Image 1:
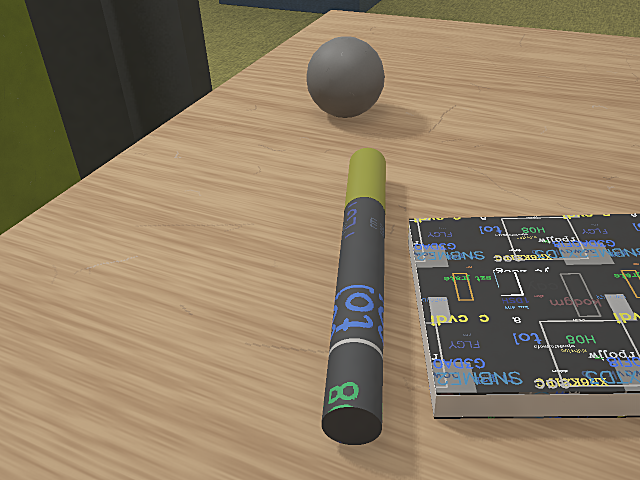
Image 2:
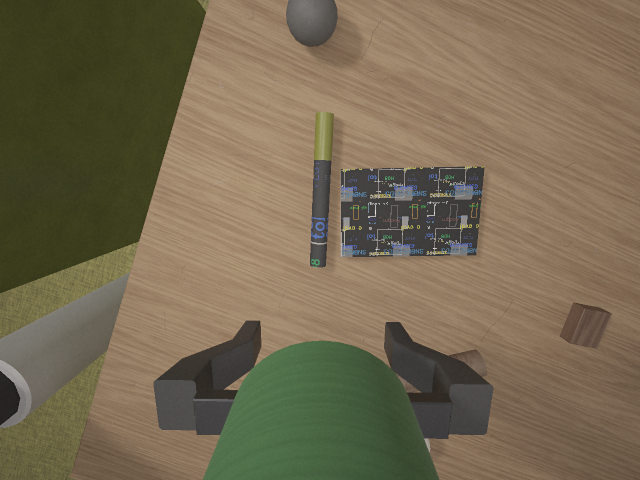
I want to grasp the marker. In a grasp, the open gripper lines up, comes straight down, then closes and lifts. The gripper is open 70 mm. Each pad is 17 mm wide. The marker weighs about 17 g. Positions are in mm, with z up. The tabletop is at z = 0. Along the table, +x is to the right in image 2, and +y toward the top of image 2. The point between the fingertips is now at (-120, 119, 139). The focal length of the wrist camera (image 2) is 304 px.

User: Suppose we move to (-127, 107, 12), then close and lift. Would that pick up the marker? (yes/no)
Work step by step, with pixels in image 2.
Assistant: Open fingertips: (280, 278) and (351, 279)
Their height above the table: 12 mm
Way in: clear.
Between the pads: nothing. They close 4 mm to the side of it.
Answer: no

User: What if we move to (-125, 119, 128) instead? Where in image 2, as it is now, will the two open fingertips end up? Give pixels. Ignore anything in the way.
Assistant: (256, 324) and (372, 325)

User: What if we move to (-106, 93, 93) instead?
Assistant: (293, 334) and (389, 336)

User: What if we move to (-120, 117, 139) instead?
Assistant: (261, 337) and (384, 339)

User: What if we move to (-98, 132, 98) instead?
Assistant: (303, 286) and (405, 288)

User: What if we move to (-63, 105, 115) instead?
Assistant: (356, 336) and (465, 337)

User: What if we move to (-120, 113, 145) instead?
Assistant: (259, 350) and (386, 352)

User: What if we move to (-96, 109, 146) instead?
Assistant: (301, 357) and (429, 359)

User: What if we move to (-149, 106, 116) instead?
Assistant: (224, 334) and (332, 336)
